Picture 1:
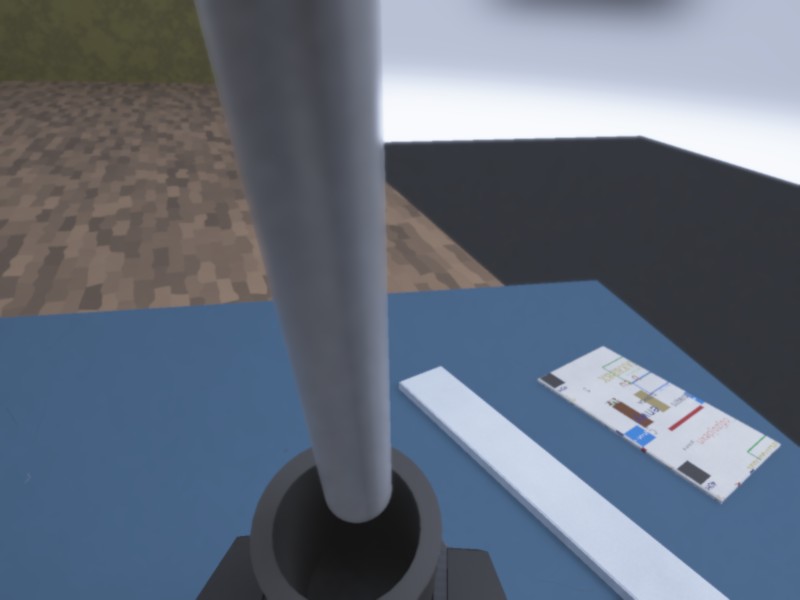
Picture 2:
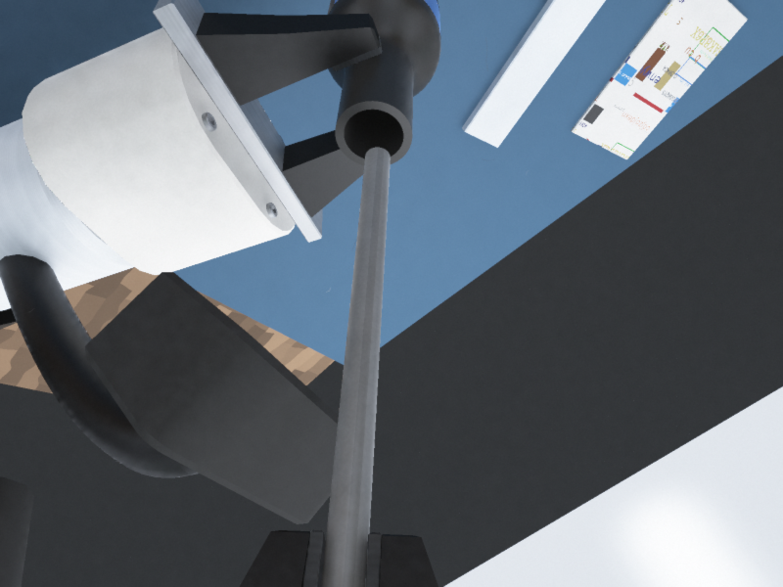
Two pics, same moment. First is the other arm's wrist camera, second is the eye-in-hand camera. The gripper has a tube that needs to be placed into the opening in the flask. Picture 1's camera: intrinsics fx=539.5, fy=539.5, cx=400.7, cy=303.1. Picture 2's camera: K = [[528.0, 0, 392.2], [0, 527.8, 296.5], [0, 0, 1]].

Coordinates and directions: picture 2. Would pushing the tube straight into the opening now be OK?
Yes. It's lined up and straight, so slide it straight in.
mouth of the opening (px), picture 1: [346, 525]
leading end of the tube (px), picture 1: [358, 488]
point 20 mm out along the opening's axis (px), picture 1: [329, 440]
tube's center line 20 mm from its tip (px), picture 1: [342, 378]
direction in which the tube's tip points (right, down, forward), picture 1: [0.00, 0.66, 0.75]
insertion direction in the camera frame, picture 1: [0.00, 0.66, 0.75]
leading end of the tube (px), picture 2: [377, 157]
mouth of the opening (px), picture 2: [373, 136]
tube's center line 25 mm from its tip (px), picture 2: [372, 224]
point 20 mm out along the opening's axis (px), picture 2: [369, 184]
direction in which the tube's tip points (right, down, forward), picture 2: [0.03, -0.79, 0.61]
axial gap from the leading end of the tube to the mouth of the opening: 7.9 mm
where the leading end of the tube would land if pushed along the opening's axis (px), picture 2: [379, 139]
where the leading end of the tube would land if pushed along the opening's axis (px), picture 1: [362, 516]
